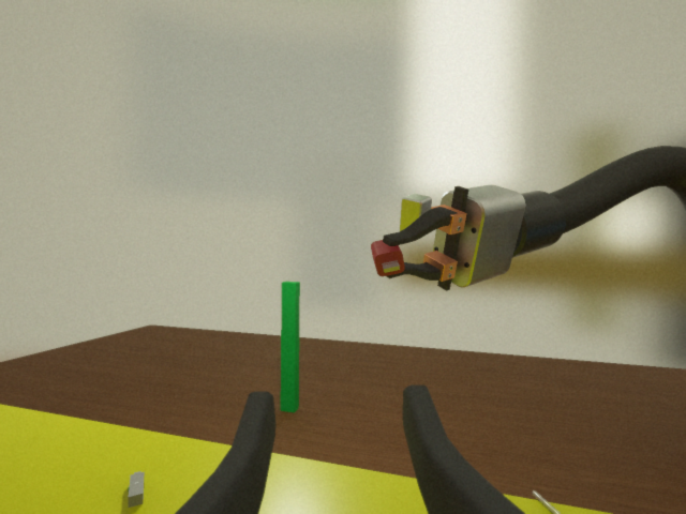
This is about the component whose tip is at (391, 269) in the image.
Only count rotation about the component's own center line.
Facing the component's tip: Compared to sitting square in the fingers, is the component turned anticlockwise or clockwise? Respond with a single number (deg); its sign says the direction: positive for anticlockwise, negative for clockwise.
14
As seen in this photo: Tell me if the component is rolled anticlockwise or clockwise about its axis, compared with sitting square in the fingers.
anticlockwise
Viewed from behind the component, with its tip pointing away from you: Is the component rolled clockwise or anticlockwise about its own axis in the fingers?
clockwise
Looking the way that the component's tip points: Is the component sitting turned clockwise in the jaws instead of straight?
yes
